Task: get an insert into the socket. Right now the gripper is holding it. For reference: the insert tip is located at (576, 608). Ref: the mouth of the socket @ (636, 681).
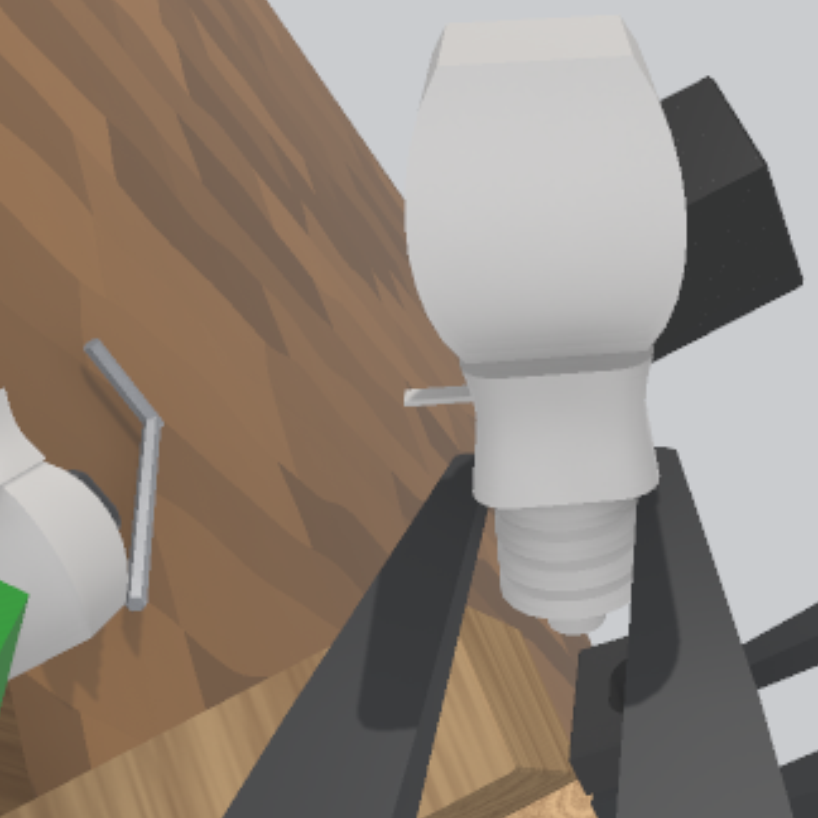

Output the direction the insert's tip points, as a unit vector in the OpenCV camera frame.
[0.03, 0.92, 0.40]
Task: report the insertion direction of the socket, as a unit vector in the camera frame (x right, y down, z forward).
[0.34, 0.85, 0.39]
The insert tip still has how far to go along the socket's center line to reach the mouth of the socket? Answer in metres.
0.0169 m
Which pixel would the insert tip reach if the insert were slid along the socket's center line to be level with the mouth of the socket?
(625, 713)
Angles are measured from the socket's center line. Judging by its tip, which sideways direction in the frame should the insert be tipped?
Right
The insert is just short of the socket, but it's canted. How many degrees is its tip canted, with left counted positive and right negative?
+18°
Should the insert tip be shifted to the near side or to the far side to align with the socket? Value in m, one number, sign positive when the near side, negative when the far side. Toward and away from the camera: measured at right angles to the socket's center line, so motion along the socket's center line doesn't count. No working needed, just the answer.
-0.0051
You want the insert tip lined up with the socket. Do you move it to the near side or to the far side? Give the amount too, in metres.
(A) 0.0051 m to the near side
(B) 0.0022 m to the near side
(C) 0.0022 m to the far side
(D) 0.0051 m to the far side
D
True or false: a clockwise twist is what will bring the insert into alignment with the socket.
True
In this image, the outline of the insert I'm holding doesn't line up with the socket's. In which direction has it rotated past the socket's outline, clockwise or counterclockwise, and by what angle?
Counterclockwise, 6°.
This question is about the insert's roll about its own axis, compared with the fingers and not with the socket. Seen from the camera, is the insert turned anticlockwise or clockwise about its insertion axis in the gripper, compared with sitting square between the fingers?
Anticlockwise
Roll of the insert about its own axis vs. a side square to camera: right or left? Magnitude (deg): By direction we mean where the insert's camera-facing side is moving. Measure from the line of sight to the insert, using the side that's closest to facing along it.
0°
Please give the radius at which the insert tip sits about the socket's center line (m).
0.0059 m
